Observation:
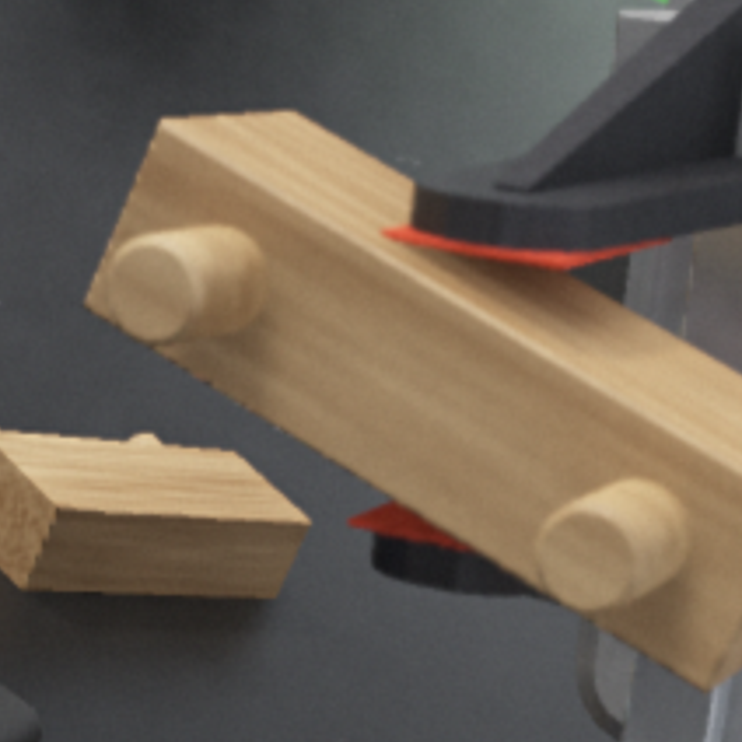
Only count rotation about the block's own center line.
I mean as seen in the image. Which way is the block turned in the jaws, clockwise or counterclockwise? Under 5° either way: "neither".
clockwise
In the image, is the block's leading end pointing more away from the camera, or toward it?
toward
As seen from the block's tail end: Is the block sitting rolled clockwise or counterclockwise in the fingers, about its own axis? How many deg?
counterclockwise, 20°
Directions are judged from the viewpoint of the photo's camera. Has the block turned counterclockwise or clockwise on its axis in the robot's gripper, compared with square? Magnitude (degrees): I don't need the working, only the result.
clockwise, 20°
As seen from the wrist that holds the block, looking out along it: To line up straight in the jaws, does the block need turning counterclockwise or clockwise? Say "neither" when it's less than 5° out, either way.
clockwise
